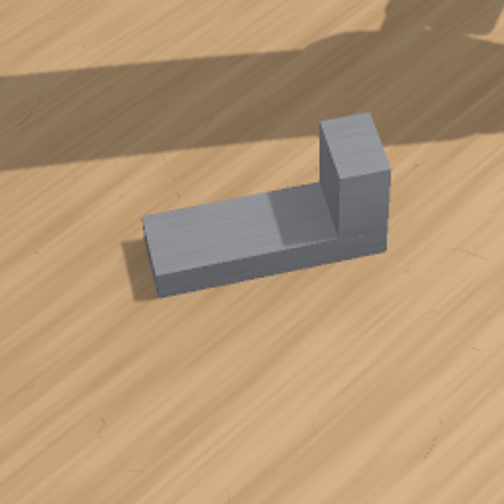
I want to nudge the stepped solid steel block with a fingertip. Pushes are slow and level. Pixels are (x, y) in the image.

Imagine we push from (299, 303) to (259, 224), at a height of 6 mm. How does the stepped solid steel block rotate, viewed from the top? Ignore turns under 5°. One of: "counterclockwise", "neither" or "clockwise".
clockwise
